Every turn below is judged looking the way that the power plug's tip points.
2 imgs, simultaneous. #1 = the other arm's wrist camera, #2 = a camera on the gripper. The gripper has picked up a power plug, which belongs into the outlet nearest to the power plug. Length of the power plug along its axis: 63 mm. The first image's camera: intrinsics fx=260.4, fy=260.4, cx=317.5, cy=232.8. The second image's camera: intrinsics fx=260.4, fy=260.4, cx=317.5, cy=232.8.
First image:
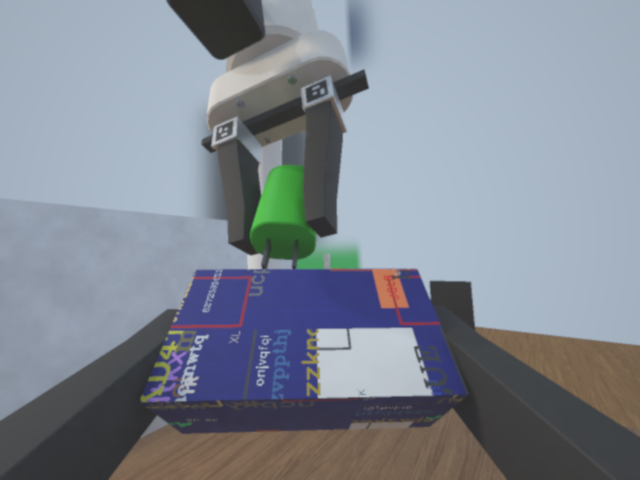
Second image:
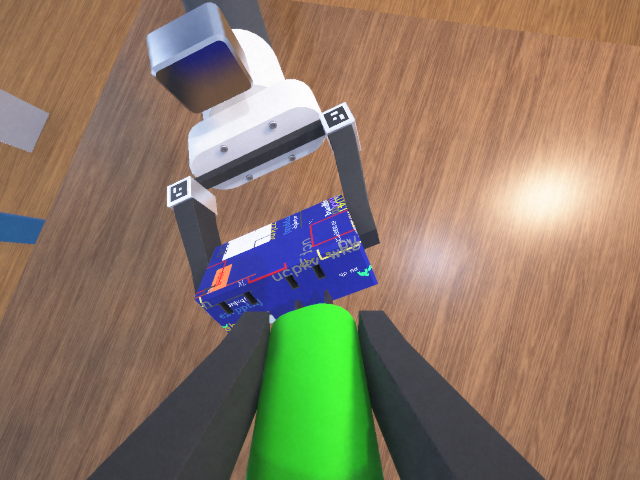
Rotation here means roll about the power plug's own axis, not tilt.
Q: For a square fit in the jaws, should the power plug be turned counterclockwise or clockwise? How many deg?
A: 23° clockwise
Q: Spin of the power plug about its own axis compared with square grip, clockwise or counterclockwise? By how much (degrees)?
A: 23° counterclockwise
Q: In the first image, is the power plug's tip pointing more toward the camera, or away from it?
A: toward
